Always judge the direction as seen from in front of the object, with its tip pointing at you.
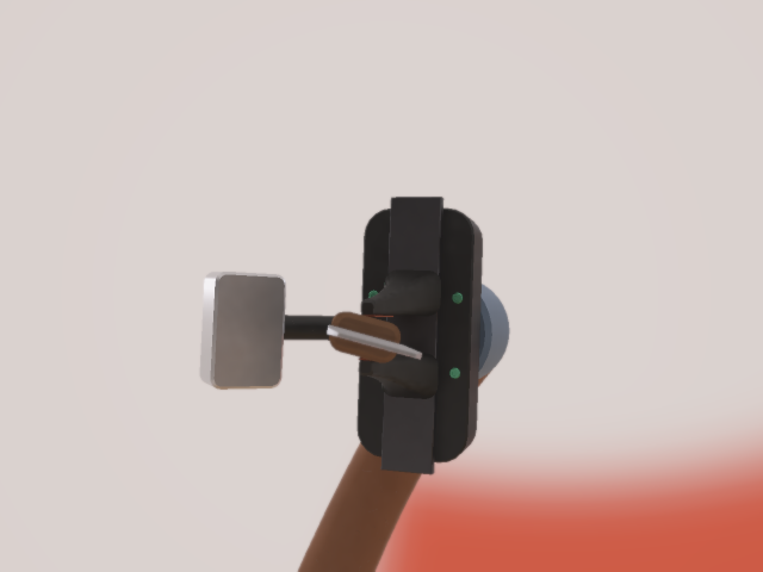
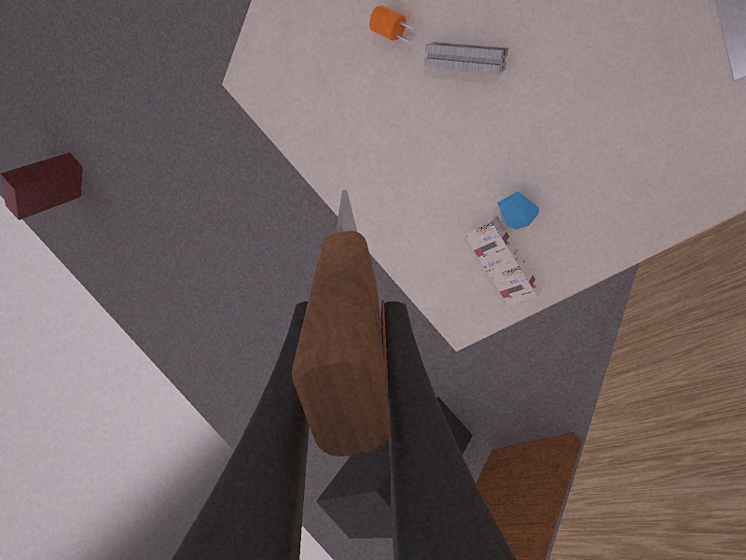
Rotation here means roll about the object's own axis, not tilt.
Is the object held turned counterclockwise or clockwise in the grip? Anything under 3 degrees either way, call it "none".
clockwise
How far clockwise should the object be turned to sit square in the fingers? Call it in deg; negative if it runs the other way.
-13
